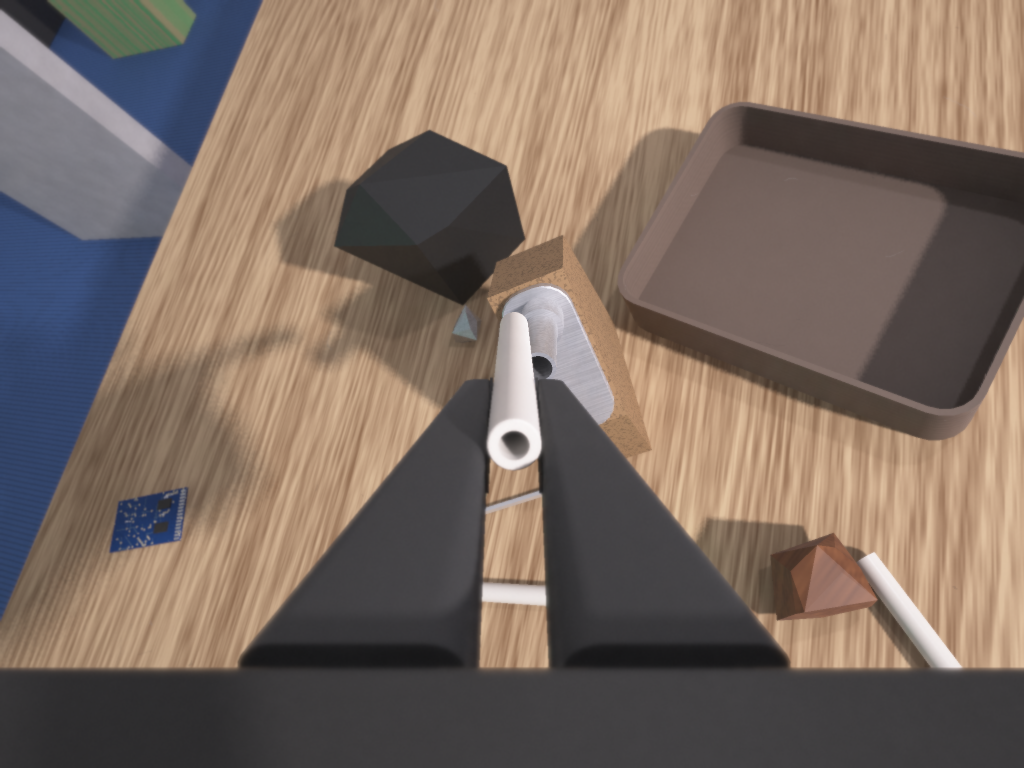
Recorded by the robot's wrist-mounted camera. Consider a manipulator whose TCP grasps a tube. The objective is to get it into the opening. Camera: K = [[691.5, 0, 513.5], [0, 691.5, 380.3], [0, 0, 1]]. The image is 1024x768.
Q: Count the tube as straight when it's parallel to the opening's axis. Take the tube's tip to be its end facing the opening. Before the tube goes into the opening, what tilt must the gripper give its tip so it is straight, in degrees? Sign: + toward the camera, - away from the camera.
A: +15°
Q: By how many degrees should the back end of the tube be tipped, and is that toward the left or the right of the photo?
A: 2°, toward the left.
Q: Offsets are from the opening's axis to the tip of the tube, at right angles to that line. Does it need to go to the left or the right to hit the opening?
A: right
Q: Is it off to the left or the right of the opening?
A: left
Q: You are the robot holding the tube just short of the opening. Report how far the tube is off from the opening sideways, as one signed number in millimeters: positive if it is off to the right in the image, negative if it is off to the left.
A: -8.8 mm
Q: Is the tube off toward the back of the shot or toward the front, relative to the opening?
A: Toward the front
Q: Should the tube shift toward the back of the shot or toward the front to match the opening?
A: Toward the back
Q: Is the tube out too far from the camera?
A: No
